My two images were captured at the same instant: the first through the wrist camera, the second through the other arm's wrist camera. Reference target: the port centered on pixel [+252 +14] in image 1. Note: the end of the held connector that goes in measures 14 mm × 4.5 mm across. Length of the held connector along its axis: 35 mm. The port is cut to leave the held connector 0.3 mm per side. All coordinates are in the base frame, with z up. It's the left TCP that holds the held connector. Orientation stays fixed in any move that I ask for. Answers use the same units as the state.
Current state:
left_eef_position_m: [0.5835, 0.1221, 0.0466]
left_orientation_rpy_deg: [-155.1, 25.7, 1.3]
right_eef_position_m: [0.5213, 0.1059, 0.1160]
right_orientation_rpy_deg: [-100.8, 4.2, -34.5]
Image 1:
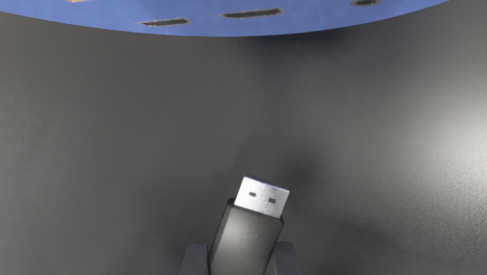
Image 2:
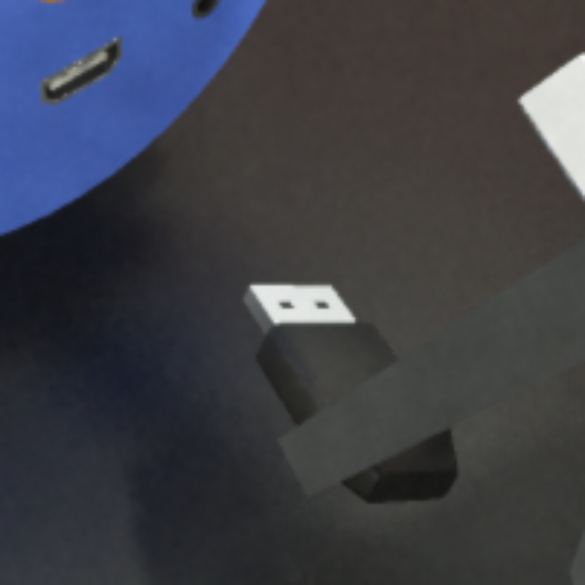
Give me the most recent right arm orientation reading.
[-100.8, 4.2, -34.5]
